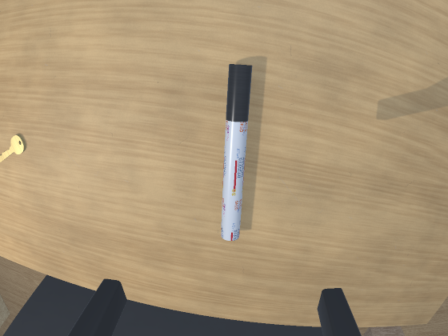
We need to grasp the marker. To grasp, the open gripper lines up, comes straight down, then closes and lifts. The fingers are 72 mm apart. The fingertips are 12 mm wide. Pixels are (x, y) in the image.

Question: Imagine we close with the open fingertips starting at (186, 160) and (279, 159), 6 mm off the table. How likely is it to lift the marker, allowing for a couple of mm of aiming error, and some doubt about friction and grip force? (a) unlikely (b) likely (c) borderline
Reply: b
